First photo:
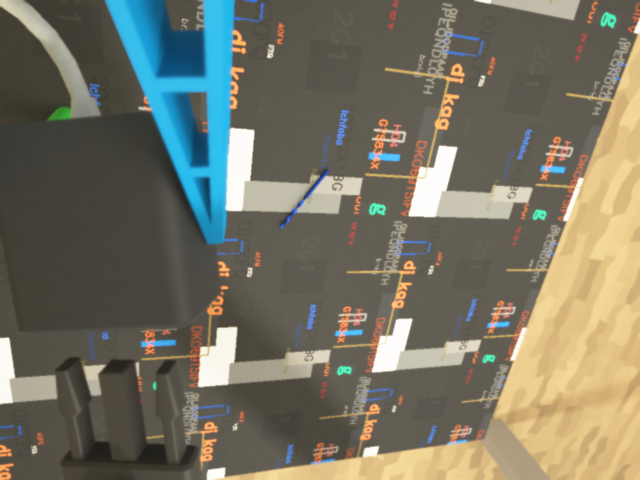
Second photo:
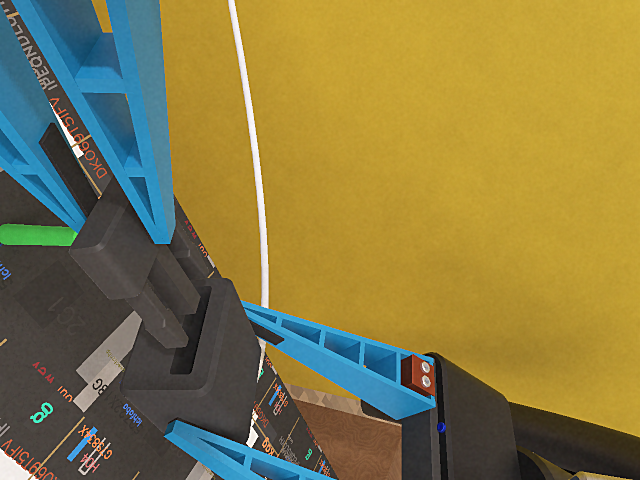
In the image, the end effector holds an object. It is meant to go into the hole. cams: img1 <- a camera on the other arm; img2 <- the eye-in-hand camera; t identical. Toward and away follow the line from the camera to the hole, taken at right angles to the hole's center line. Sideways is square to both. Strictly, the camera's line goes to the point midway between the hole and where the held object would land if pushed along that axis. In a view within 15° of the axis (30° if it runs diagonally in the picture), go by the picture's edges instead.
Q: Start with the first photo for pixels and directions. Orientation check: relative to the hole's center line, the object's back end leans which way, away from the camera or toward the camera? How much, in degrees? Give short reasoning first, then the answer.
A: Leading end at [116, 365]
30 mm back along its center line: [131, 458]
If it were straight, that would be at [132, 467]
The difference has a component of 8.4 px away from the camera
At about 1.93 px/mm, that's 8.4 / 1.93 = 4.4 mm
Its back end leans asin(4.4 / 30) = 8° that way, so its leading end points toward the camera
Final answer: 8 degrees away
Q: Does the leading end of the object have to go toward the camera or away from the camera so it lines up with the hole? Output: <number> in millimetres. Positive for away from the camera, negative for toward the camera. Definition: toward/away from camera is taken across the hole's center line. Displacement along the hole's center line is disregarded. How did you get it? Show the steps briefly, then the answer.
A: The first photo: leading end at [116, 365], hole at [117, 320]
The second photo: leading end at [188, 306], hole at [192, 327]
Let g be the gap along the axis, d the offset away from the first photo's camera, and s the offset to the right in the first photo
s ≈ -1.9 mm
In the first photo it looks 11.7 mm out along the axis: 0.96 g - 0.27 d = 11.7
In the second photo it looks 6.2 mm out along the axis: 0.6 g + 0.75 d - 0.29 s = 6.2
Solving: g = 11.7 mm, d = -1.8 mm
Final answer: 1.8
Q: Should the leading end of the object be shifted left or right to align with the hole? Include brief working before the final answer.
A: Leading end at [116, 365], hole at [117, 320]
Gap along the axis ≈ 11.6 mm
Pushed straight in, it lands at [110, 323]
Its miss has a component of 8.1 px left
Scale that way ≈ 4.16 px/mm
Offset = 8.1 / 4.16 = 1.9 mm
Final answer: Right
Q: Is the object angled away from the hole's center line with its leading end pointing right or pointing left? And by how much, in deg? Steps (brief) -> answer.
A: Leading end at [116, 365]
30 mm back along its center line: [131, 458]
If it were straight, that would be at [132, 467]
The difference has a component of 0.2 px left
At about 3.98 px/mm, that's 0.2 / 3.98 = 0.1 mm
Its back end leans asin(0.1 / 30) = 0° that way
Final answer: 0 degrees
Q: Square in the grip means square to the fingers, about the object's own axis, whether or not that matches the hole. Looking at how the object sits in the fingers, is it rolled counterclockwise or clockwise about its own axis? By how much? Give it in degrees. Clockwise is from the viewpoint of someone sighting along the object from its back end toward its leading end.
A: 1 degree clockwise
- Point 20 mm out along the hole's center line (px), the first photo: [128, 390]
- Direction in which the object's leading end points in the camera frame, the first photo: [-0.01, -0.96, -0.29]
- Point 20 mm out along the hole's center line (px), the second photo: [171, 294]
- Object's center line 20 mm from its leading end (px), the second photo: [160, 266]
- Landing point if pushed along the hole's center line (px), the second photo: [199, 325]
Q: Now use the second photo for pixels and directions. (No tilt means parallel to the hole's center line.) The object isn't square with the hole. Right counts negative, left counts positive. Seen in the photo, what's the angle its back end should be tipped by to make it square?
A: -3°
